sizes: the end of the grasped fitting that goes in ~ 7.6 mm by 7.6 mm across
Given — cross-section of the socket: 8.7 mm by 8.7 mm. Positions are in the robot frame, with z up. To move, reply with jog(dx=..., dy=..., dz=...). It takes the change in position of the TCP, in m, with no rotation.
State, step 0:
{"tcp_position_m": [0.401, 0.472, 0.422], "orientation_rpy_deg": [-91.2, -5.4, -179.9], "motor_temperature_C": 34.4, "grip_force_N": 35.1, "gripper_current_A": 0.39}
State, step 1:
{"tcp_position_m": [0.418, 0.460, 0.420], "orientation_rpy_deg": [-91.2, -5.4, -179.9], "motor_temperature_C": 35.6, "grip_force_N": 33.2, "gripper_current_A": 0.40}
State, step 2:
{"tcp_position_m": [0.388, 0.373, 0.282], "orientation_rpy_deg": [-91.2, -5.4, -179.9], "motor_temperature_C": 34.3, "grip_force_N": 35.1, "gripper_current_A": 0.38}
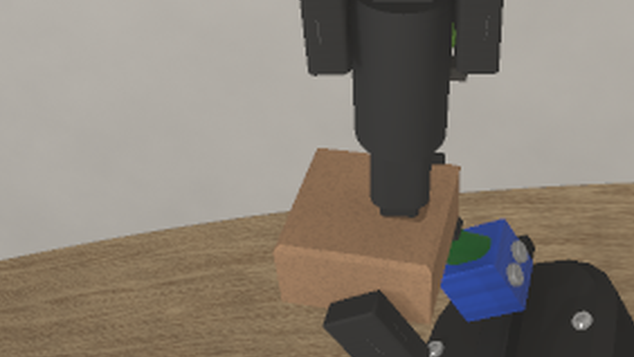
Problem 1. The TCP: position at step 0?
[0.401, 0.472, 0.422]
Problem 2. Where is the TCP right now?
[0.388, 0.373, 0.282]
